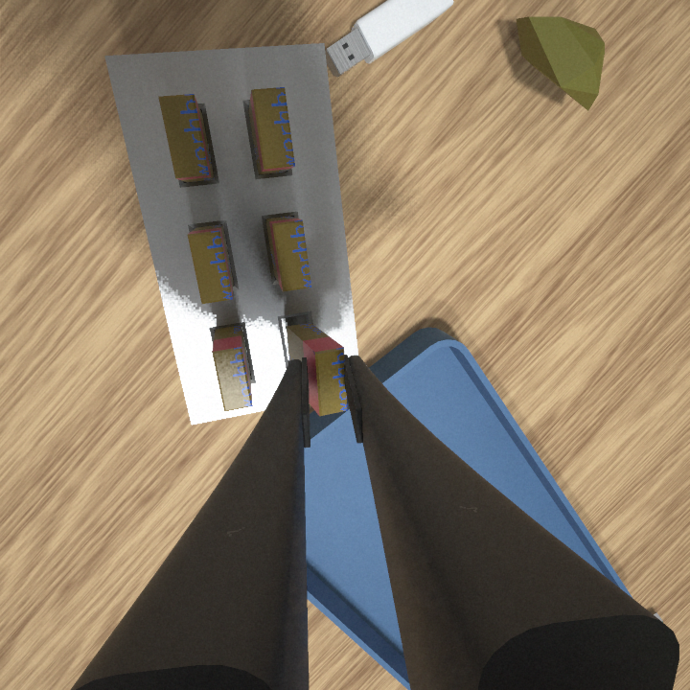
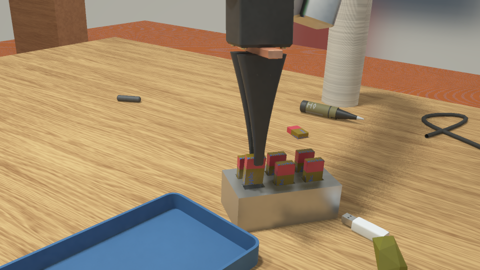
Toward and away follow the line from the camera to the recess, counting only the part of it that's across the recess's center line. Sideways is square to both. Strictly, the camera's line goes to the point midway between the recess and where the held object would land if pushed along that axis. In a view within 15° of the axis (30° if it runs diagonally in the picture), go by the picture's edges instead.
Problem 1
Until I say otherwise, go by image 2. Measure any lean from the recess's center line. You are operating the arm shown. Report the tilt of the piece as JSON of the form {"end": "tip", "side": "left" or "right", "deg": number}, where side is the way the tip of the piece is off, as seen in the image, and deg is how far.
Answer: {"end": "tip", "side": "left", "deg": 3}

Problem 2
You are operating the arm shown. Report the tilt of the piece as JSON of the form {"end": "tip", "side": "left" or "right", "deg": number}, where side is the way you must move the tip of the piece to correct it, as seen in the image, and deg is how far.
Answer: {"end": "tip", "side": "right", "deg": 3}

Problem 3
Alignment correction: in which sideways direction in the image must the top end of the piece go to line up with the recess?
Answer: Left

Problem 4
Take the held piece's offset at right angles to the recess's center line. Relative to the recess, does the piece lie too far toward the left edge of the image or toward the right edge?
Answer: It lies too far toward the left edge.

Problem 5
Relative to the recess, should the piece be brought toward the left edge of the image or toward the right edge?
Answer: It should be brought toward the right edge.

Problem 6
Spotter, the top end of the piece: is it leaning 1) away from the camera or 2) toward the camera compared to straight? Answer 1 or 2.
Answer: 2

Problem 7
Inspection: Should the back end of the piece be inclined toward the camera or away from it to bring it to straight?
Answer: The back end should be inclined 8° away from the camera.

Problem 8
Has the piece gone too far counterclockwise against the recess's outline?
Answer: No
